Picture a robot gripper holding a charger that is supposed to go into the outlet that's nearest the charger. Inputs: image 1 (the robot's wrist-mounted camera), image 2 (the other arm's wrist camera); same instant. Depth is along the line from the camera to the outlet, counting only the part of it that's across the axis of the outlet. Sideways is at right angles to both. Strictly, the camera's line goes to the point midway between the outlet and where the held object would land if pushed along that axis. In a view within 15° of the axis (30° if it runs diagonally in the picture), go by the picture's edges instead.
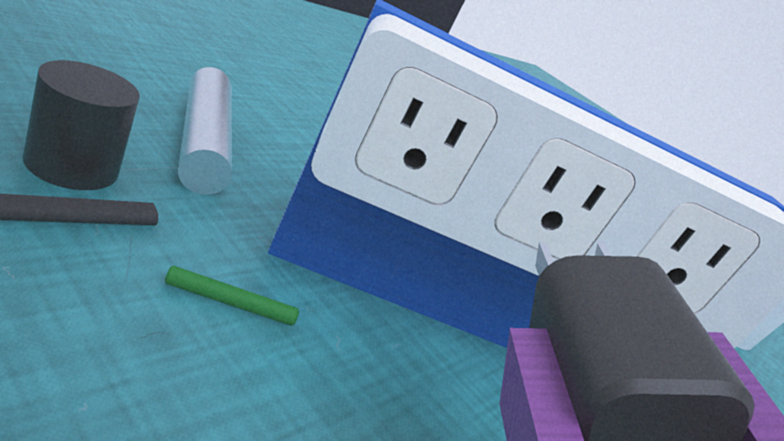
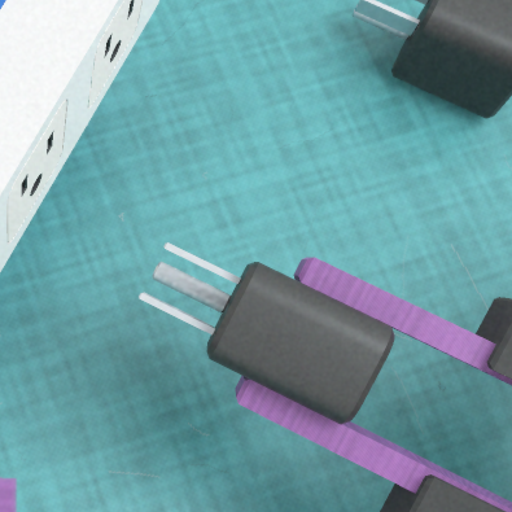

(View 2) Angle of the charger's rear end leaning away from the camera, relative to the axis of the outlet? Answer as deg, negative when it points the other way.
0.3
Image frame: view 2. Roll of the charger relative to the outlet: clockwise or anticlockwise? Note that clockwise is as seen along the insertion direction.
anticlockwise
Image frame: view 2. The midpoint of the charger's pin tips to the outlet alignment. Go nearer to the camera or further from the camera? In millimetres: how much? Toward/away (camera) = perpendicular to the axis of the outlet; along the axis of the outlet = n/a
nearer, 0.2 mm
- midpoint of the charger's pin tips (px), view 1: (565, 273)
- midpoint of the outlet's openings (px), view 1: (563, 203)
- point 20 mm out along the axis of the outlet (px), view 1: (582, 240)
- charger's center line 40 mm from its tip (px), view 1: (623, 406)
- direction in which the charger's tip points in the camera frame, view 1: [0.01, -0.49, 0.87]
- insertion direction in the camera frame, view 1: [0.02, -0.48, 0.88]
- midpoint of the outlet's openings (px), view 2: (36, 174)
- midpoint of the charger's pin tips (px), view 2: (154, 269)
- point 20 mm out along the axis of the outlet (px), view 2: (111, 211)
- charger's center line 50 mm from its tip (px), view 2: (351, 366)
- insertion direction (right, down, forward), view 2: [-0.88, -0.45, 0.14]
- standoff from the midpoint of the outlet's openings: 35.0 mm
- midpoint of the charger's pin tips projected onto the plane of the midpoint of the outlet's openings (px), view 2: (22, 203)
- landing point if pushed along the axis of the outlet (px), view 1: (535, 203)
